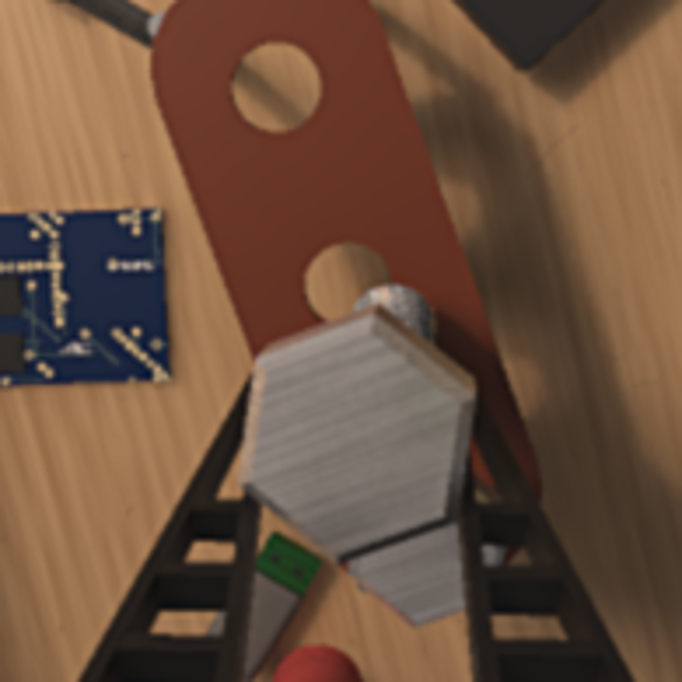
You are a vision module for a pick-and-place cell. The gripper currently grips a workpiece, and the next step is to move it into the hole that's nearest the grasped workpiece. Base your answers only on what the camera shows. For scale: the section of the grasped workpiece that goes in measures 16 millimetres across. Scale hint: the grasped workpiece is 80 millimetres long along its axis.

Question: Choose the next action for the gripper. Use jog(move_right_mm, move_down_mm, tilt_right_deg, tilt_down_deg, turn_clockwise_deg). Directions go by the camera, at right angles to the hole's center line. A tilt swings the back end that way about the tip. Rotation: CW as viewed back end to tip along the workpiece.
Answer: jog(-8.2, -5.8, 5, 4, 0)
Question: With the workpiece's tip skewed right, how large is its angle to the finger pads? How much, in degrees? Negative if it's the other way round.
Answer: 5
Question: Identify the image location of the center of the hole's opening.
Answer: (348, 287)
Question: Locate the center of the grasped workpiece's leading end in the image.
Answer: (392, 326)
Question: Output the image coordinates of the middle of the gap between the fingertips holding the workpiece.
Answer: (360, 386)
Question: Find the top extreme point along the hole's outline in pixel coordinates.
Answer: (348, 243)
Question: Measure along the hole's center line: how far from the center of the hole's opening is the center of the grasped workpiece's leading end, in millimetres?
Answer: Unclear when looking along the axis: roughly 0 to 17 mm. A side view would help.
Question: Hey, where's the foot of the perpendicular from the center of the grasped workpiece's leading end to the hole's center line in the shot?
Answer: (348, 295)
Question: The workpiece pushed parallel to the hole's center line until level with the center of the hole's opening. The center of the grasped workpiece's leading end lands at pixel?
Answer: (391, 317)
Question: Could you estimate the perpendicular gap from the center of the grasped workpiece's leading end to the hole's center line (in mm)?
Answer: 10.1 mm
